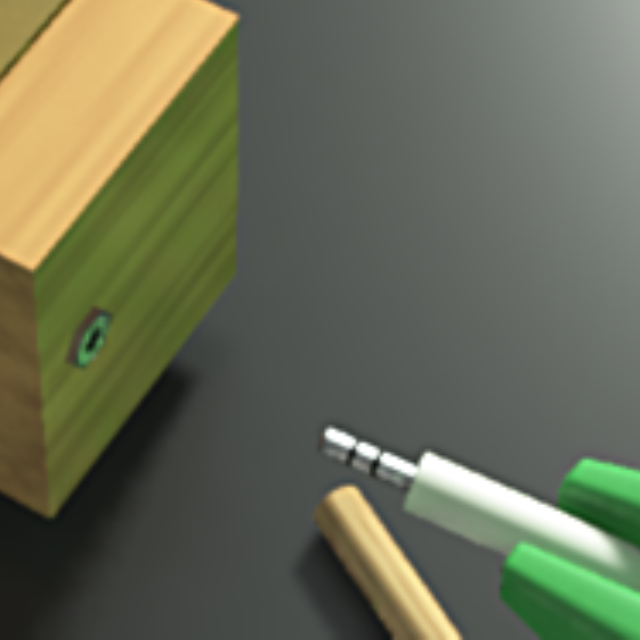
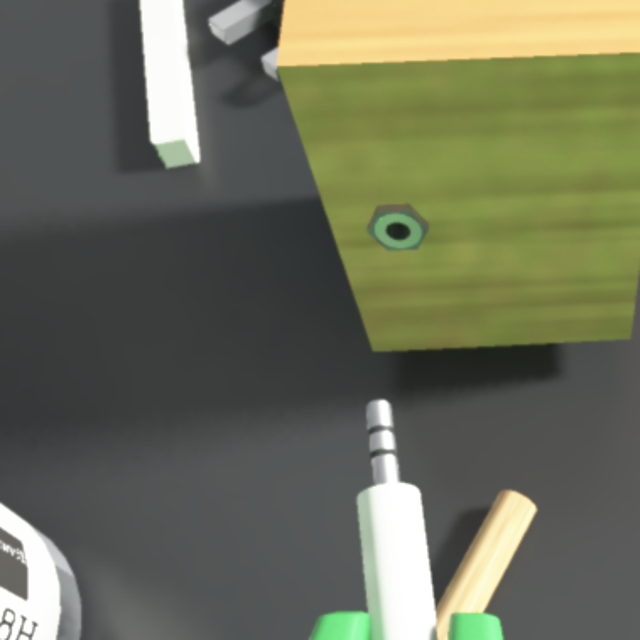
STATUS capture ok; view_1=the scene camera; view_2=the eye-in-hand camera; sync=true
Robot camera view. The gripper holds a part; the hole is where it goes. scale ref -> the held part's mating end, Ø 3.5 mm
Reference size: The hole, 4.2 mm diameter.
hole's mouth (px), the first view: (93, 340)
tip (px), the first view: (322, 439)
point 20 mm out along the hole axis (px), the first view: (211, 402)
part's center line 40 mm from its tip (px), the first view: (594, 561)
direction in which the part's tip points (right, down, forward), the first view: [-0.90, -0.36, 0.25]
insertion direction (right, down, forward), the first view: [-0.84, -0.38, 0.38]
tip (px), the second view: (377, 404)
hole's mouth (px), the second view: (398, 231)
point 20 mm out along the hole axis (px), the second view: (395, 328)
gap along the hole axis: 38.3 mm
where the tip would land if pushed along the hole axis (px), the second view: (386, 200)
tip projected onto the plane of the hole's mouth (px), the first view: (89, 316)
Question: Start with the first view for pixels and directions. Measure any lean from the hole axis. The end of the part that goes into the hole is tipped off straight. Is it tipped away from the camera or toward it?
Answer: toward
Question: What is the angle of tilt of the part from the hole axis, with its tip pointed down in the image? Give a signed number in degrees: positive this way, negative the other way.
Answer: +4
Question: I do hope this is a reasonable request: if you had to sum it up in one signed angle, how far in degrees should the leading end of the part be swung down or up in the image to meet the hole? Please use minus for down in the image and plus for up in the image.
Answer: +4°
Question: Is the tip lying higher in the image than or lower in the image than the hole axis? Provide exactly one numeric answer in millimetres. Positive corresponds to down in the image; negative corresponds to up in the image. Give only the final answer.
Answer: -2.7
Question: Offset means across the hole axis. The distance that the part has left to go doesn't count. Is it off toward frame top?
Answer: Yes
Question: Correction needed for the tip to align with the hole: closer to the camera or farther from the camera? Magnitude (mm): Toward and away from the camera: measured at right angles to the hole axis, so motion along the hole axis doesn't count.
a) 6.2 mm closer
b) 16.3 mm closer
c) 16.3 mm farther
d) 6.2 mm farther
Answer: d
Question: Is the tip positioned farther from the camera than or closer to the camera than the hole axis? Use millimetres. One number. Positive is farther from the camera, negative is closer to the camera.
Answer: -6.2
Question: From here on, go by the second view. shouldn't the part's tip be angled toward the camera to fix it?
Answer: no
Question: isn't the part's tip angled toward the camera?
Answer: yes
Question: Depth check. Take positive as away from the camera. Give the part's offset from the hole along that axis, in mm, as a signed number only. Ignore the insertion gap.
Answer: -6.5
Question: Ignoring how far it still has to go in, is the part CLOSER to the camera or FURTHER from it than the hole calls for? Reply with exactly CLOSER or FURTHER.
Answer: CLOSER
